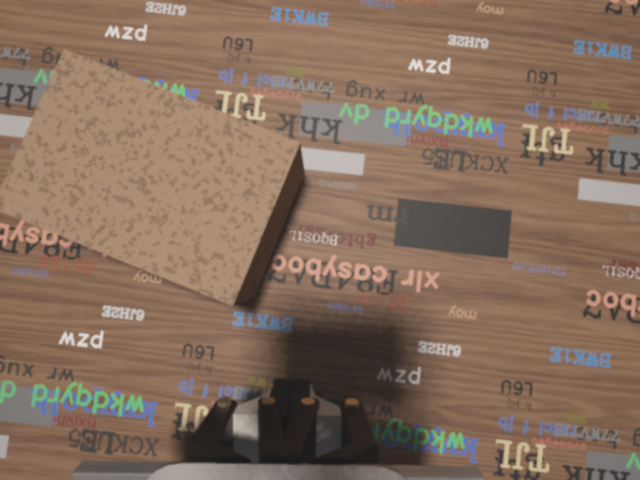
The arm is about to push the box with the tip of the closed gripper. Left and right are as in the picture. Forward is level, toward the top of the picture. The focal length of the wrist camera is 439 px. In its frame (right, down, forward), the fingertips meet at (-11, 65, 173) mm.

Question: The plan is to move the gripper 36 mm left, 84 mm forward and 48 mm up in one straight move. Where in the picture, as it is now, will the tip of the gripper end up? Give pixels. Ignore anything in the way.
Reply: (162, 165)

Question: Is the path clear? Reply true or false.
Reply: true

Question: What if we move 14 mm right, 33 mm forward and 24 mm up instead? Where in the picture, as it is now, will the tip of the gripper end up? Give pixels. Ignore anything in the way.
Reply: (327, 330)

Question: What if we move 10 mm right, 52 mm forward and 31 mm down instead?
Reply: (318, 272)

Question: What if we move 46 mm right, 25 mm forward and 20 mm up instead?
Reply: (420, 351)
